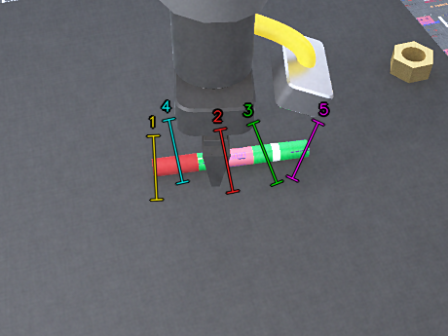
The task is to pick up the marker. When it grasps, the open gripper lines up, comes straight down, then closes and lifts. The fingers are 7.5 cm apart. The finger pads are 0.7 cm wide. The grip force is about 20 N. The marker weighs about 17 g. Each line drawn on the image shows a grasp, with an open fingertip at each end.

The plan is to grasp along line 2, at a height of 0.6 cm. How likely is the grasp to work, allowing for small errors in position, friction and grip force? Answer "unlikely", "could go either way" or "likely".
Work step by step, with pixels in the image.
Open fingertips: [220, 129] and [232, 191]
Way in: clear.
The fingers overlap it by 1.0 cm from their tips.
Width at the pads: 1.5 cm
Once gripped, the pads press on it head-on.
Weight: about 17 g
Center of mass: [230, 157], 0.4 cm horizontally from the middle of where it's gripped
The pads can hold that.
Answer: likely
